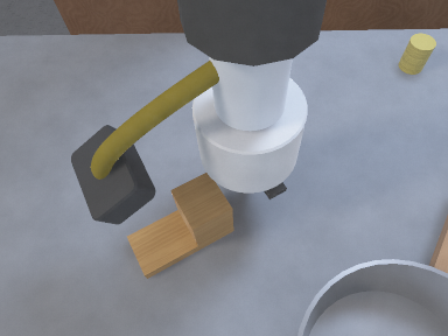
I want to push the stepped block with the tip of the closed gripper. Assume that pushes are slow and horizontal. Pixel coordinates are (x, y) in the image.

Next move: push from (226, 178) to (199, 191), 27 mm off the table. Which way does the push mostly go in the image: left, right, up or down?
left

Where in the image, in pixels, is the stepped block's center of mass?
(194, 219)

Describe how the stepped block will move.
It slides, and turns counterclockwise by about 10° (seen from above).
